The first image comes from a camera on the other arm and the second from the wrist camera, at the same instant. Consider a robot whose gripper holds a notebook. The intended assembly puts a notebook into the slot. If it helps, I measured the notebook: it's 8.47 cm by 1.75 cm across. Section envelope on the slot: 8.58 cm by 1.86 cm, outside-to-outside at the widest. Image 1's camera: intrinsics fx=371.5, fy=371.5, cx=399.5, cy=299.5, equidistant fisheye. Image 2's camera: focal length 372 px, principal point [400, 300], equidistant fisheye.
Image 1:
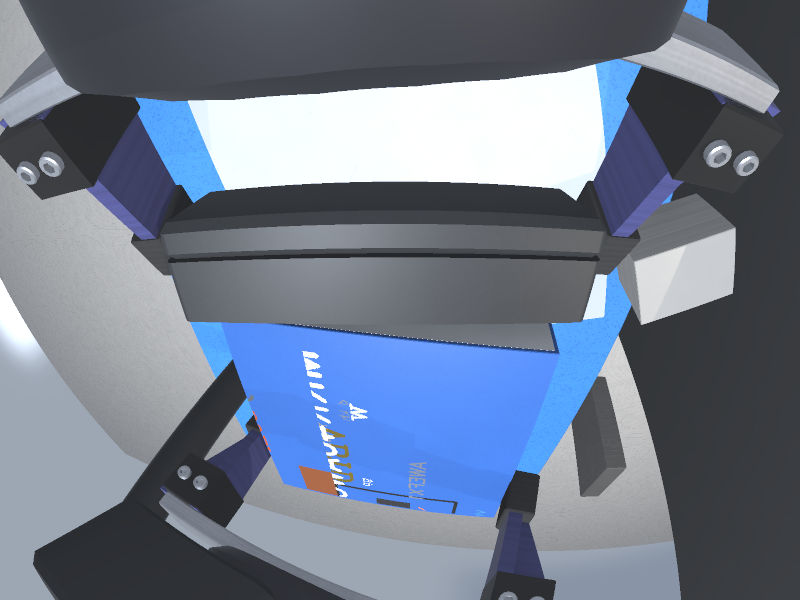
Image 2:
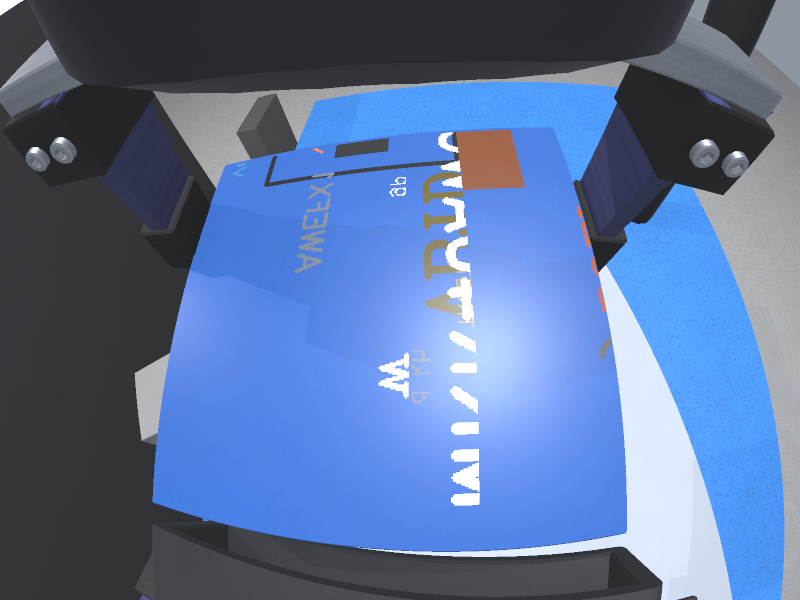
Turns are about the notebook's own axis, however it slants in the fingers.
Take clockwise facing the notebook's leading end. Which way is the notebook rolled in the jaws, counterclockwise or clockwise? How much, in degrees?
counterclockwise, 10 deg

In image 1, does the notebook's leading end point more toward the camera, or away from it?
toward

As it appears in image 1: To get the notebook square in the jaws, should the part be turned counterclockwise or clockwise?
clockwise
